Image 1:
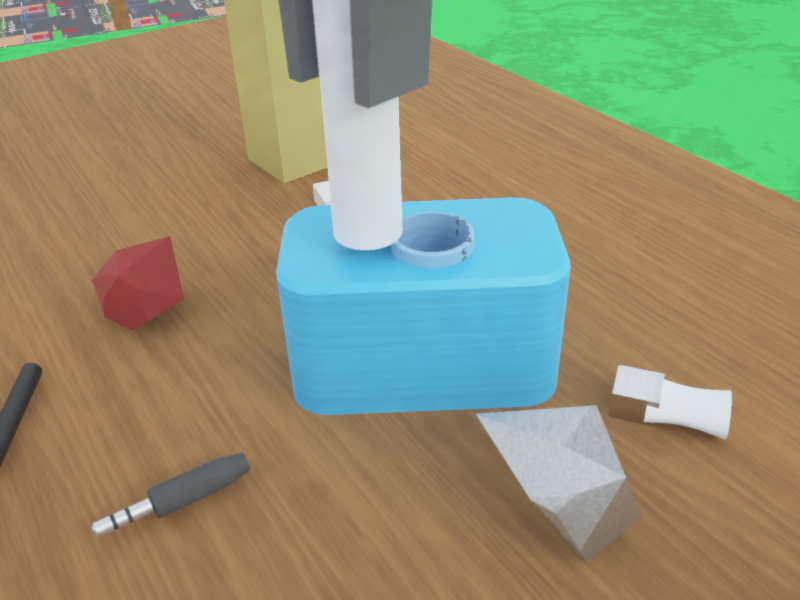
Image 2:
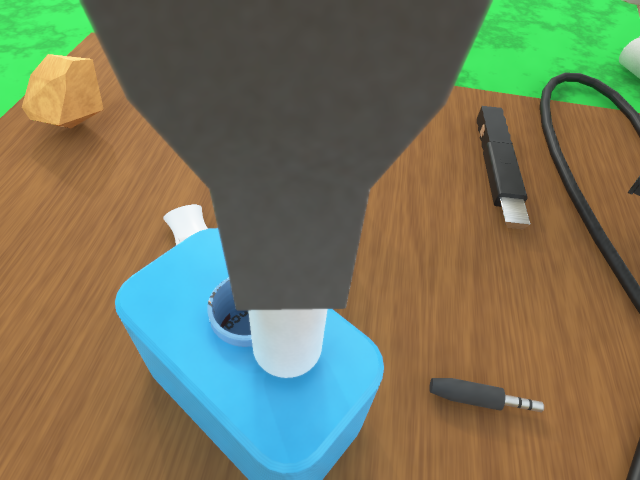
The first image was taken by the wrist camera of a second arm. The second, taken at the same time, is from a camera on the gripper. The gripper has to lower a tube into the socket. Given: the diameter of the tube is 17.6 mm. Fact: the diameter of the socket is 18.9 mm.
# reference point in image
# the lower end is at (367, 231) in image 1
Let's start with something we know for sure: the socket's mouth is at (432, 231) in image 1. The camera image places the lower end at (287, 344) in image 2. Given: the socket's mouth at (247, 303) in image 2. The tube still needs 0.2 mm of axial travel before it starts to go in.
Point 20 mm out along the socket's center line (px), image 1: (431, 160)
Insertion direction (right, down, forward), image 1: [0.03, 0.80, 0.59]
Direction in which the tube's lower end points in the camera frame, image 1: [0.03, 0.80, 0.59]
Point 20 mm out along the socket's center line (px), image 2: (242, 259)
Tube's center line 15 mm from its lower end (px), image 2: (288, 314)
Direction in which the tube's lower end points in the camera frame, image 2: [-0.06, 0.63, 0.77]
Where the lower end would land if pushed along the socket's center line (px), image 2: (287, 344)
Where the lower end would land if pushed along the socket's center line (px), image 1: (367, 231)
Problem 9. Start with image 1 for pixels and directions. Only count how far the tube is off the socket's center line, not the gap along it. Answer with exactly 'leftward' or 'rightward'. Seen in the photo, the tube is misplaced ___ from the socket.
leftward
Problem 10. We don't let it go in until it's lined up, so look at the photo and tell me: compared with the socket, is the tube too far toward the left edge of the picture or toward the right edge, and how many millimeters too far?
Toward the left edge, 16.4 mm
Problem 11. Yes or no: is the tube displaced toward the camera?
No
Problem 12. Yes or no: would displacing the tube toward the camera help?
Yes
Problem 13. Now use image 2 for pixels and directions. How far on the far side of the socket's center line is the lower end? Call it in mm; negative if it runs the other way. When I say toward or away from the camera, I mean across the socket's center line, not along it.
-13.1
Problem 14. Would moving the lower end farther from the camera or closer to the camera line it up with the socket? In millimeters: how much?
Farther, 13.1 mm
